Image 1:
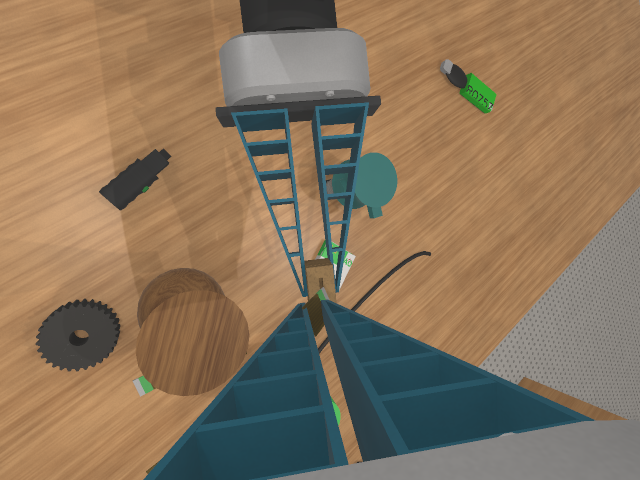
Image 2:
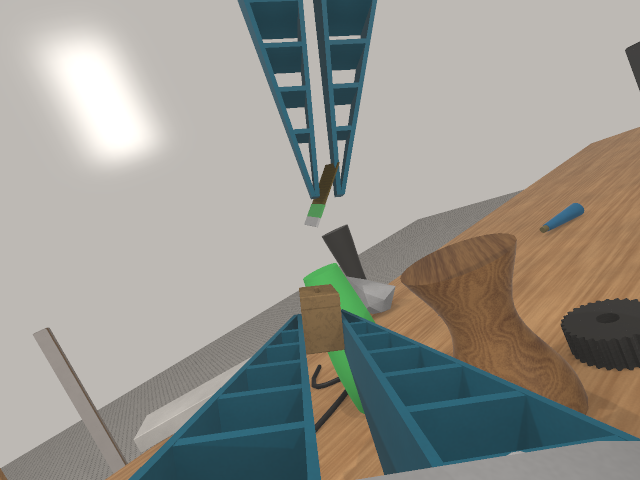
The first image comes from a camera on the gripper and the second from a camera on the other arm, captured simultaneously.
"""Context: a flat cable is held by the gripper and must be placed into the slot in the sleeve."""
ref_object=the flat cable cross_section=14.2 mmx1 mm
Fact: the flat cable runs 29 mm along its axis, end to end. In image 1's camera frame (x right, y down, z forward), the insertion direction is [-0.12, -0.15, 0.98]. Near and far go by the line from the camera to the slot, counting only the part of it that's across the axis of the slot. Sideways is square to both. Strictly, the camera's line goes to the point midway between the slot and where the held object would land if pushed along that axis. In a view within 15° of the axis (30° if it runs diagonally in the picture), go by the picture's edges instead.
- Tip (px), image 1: (328, 299)
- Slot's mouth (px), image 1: (321, 290)
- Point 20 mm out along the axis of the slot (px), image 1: (326, 300)
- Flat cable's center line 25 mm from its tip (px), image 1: (312, 318)
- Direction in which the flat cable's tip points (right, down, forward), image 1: [0.31, -0.19, 0.93]
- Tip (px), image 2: (310, 225)
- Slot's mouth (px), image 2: (317, 290)
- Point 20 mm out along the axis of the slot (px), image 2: (313, 246)
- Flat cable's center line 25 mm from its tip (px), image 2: (329, 172)
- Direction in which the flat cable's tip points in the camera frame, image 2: [-0.33, 0.94, -0.01]
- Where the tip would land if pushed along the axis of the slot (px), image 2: (317, 291)
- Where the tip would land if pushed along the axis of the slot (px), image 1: (321, 284)

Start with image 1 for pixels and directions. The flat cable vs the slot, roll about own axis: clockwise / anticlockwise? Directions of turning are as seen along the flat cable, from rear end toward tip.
Anticlockwise

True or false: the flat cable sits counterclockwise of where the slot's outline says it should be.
True.

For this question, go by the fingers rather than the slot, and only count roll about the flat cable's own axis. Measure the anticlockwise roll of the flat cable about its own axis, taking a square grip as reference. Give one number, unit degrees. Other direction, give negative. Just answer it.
19

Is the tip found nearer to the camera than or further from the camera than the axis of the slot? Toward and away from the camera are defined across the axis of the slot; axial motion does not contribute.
Nearer

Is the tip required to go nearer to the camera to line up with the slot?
No

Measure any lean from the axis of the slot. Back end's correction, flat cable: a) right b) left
a

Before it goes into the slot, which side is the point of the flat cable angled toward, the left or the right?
It's angled toward the right.
